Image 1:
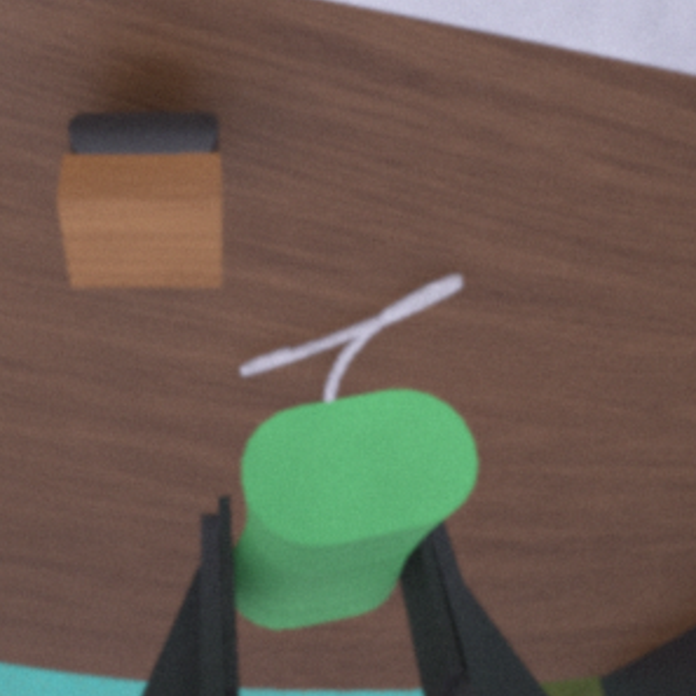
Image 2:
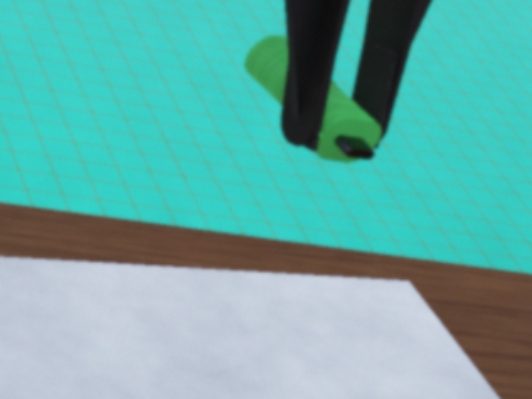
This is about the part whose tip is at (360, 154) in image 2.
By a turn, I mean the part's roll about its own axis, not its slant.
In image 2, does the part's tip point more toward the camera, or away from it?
Toward
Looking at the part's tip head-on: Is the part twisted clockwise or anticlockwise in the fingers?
Clockwise
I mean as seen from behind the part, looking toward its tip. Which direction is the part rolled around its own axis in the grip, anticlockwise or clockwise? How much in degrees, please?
Anticlockwise, 8.9°
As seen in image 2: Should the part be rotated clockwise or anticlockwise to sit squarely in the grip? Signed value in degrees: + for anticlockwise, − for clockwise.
8.9
